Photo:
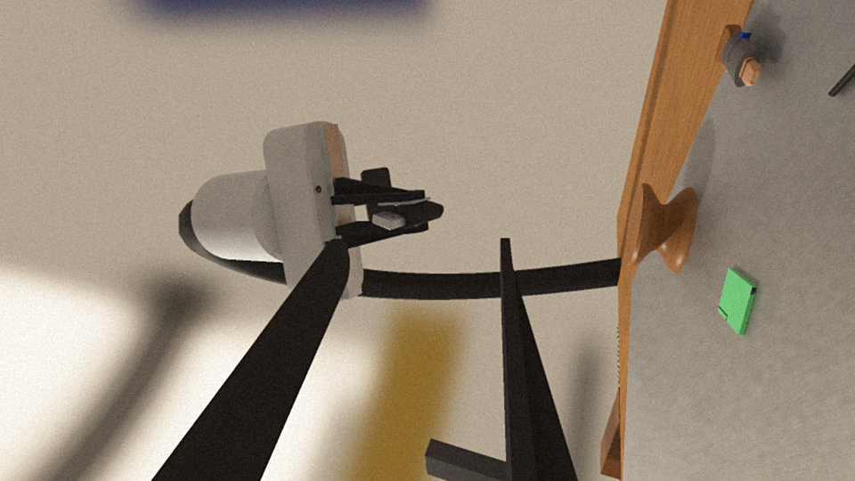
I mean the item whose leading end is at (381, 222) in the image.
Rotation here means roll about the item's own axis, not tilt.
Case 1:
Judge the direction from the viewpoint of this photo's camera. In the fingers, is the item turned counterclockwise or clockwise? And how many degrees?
Clockwise, 18°
